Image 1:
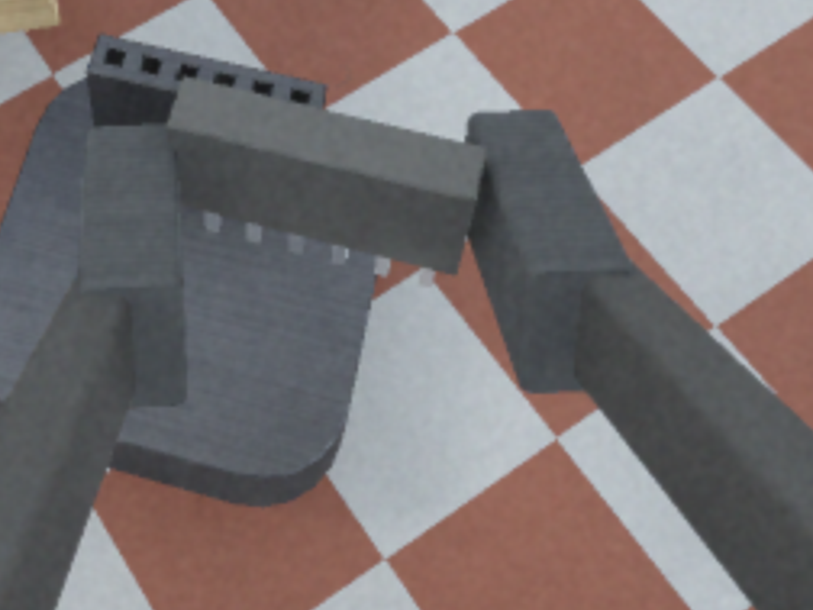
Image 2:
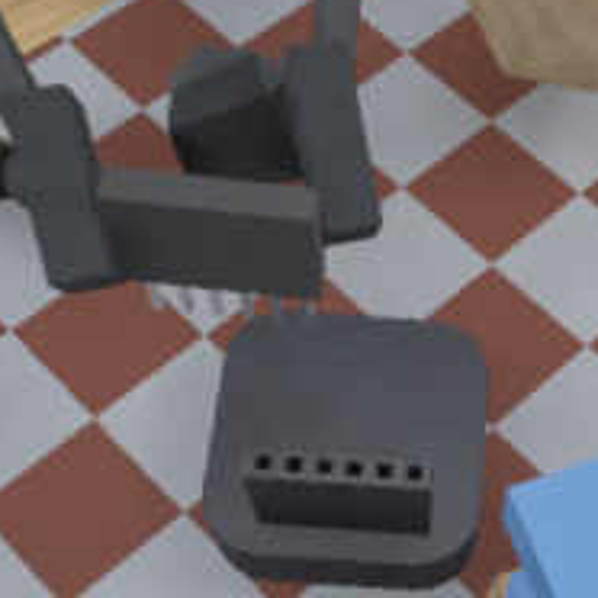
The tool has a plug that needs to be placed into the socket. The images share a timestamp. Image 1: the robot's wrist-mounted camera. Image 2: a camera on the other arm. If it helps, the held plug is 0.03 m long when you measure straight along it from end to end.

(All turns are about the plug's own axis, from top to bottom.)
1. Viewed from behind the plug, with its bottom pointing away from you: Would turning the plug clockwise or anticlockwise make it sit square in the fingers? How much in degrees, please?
Anticlockwise, 18.9°

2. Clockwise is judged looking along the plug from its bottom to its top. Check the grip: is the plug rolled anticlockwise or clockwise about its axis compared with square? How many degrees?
Anticlockwise, 18.9°

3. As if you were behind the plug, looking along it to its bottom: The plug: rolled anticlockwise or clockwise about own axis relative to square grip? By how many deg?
Clockwise, 18.9°

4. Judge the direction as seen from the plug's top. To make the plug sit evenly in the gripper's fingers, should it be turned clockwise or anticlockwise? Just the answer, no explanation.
Anticlockwise
